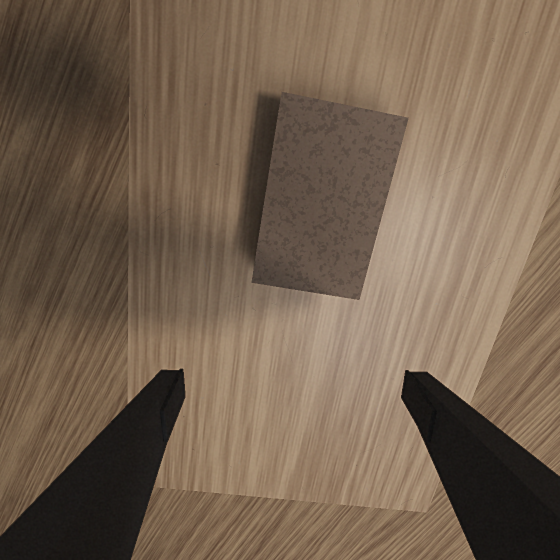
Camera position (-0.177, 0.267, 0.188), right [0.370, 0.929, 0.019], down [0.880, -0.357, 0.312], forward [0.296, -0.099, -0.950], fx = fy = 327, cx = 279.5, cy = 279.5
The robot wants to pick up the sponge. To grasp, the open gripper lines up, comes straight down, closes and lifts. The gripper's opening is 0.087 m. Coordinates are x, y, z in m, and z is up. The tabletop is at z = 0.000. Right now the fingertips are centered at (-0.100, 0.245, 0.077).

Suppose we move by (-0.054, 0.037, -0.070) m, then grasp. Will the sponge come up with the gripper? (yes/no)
yes

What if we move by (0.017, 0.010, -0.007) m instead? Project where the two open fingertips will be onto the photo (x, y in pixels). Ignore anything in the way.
(228, 395) and (429, 396)

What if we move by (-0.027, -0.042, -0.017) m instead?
(79, 340) and (279, 341)

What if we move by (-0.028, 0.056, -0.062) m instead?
(284, 236) and (445, 239)

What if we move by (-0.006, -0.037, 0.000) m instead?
(94, 401) and (310, 402)

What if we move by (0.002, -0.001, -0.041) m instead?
(205, 336) and (372, 338)

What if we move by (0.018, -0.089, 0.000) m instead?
(21, 481) and (220, 481)

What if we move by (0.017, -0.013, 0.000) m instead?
(175, 425) and (383, 426)

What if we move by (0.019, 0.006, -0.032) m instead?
(228, 370) and (399, 371)
